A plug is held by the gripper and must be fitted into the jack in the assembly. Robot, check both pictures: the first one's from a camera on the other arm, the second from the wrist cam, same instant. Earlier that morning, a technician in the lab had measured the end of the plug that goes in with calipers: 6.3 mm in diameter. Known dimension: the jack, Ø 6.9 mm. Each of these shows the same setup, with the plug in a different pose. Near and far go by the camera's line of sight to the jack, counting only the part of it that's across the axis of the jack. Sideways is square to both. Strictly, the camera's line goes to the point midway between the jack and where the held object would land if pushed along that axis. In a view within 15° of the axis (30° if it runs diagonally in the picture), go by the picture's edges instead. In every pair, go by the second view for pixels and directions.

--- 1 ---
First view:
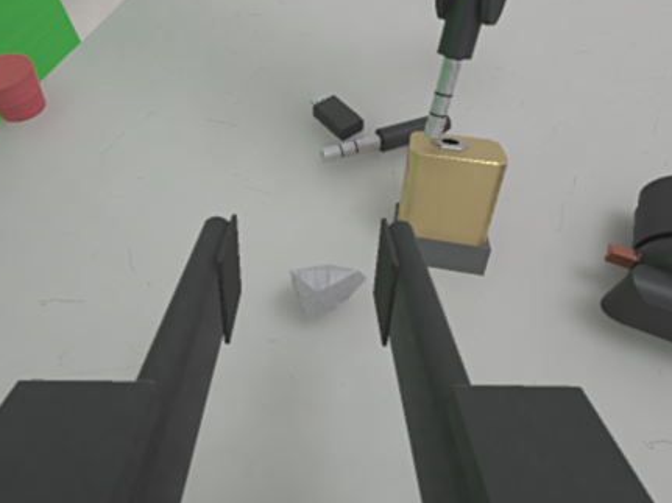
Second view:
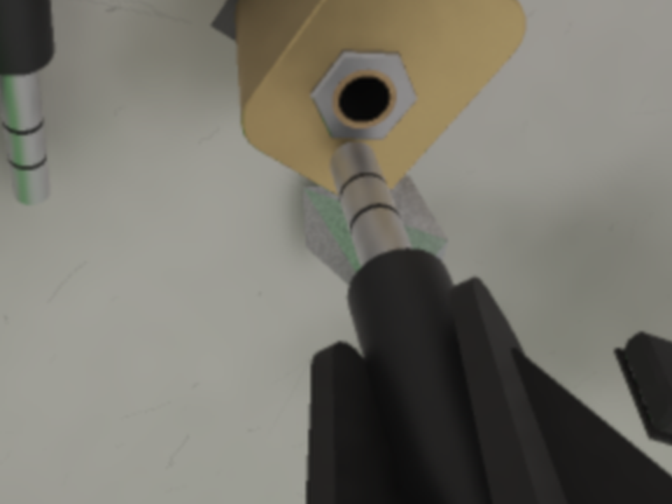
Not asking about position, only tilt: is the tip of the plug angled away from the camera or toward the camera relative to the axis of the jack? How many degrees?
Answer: away, 1 degree

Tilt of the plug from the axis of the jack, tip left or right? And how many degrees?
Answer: left, 4 degrees

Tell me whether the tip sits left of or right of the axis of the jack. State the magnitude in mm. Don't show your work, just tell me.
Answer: left, 3.4 mm

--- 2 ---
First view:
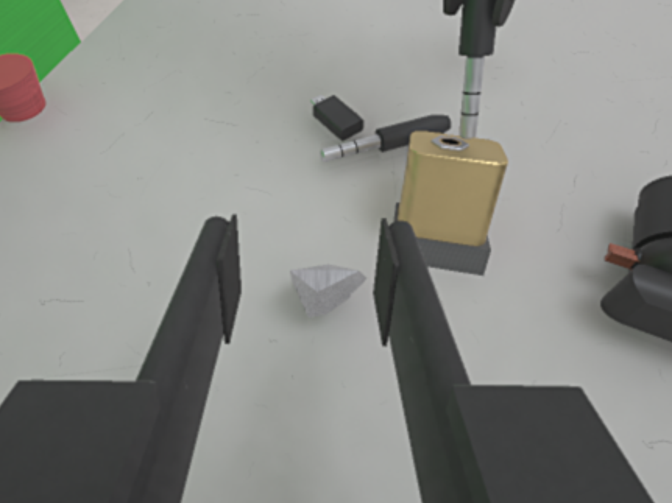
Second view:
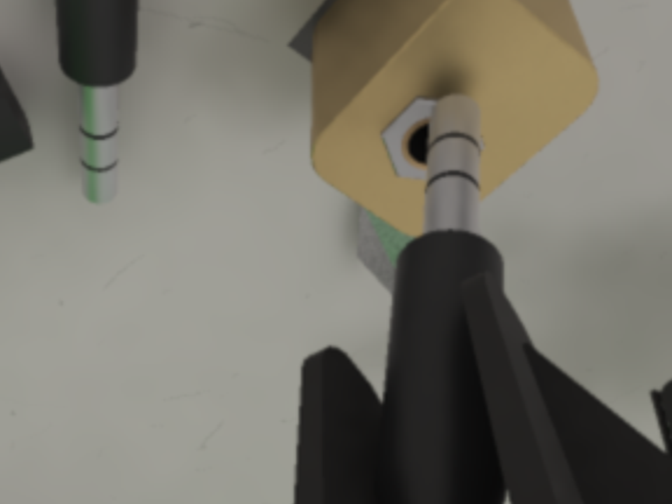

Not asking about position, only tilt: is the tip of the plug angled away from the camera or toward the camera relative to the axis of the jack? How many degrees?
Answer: toward, 2 degrees

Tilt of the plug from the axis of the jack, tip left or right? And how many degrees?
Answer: right, 7 degrees

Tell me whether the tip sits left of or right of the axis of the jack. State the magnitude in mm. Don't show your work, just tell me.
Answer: right, 3.6 mm

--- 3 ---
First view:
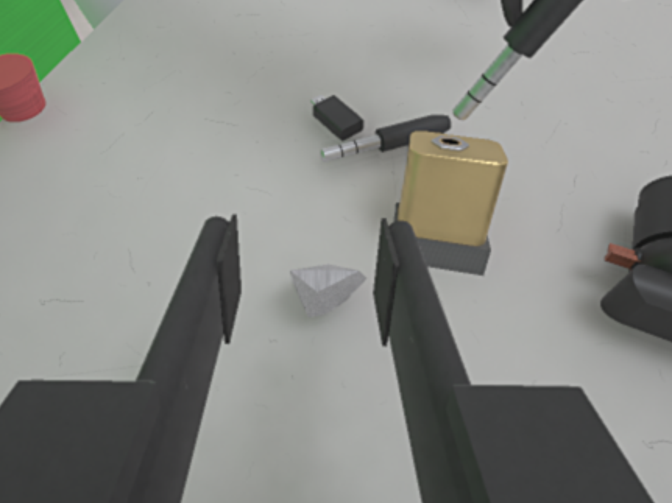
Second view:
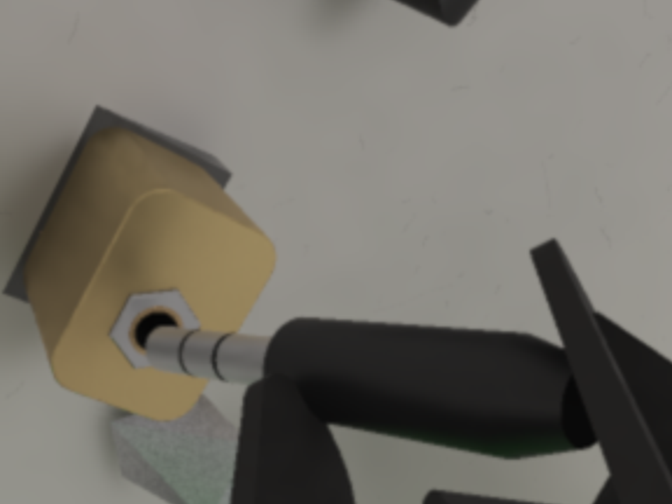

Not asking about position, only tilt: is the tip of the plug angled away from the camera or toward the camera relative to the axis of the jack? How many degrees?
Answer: away, 9 degrees

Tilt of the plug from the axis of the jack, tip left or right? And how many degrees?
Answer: left, 27 degrees

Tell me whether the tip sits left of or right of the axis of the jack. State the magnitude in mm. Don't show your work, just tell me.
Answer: left, 0.6 mm

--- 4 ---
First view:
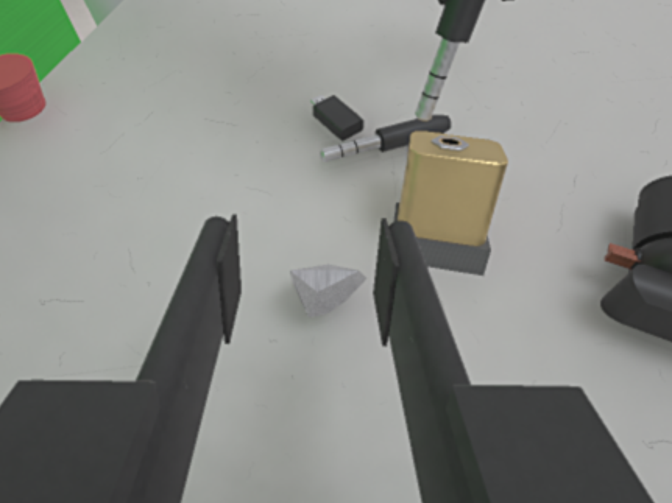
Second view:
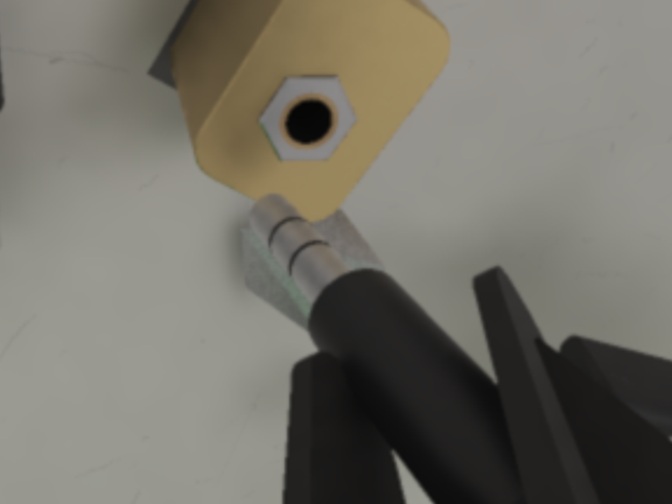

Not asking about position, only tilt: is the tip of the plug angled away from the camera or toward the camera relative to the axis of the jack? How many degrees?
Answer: away, 1 degree

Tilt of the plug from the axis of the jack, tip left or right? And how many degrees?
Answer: left, 11 degrees

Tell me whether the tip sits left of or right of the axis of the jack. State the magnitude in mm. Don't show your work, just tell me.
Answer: left, 10.1 mm

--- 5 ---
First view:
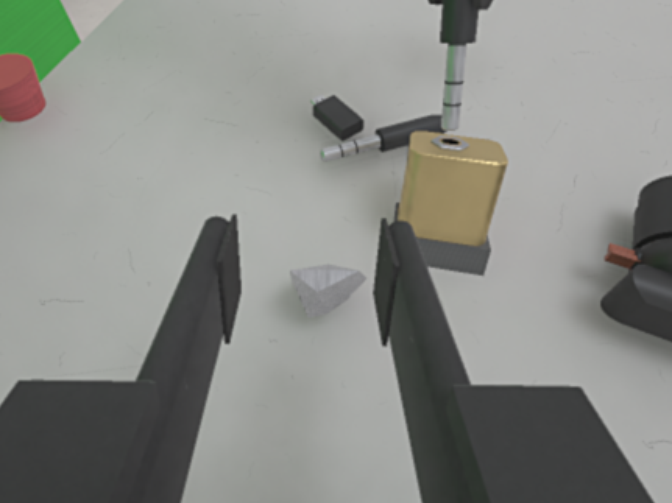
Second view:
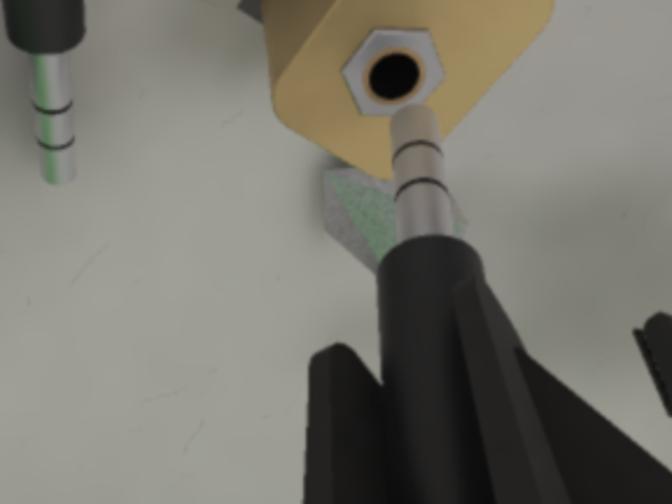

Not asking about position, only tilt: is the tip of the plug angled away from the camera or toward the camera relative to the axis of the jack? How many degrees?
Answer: toward, 2 degrees

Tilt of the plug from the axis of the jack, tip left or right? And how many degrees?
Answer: right, 6 degrees

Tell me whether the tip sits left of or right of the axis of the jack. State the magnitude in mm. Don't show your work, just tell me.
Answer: right, 0.8 mm

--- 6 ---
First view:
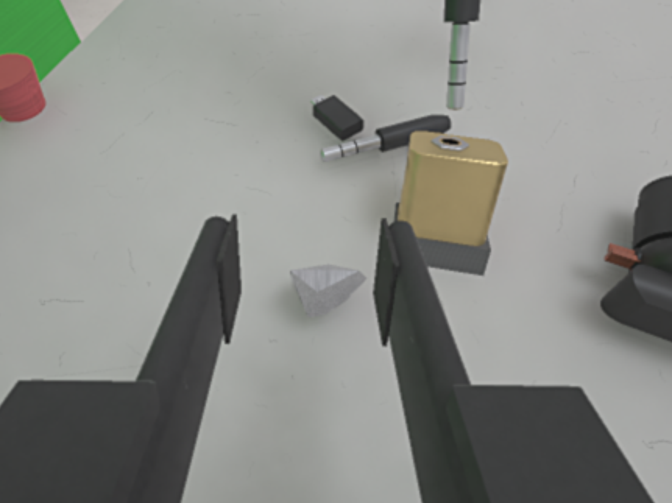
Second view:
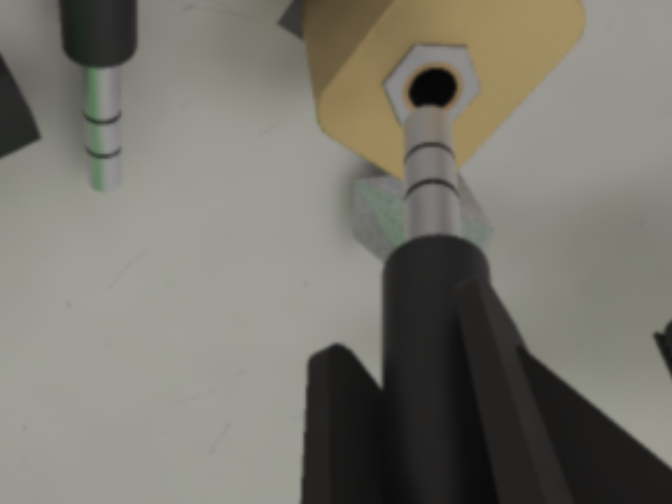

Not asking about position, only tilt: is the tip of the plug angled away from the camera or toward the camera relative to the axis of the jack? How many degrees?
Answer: toward, 1 degree

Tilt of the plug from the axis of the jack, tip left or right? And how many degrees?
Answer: right, 8 degrees

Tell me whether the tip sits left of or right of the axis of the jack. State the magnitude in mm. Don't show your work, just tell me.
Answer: left, 2.1 mm
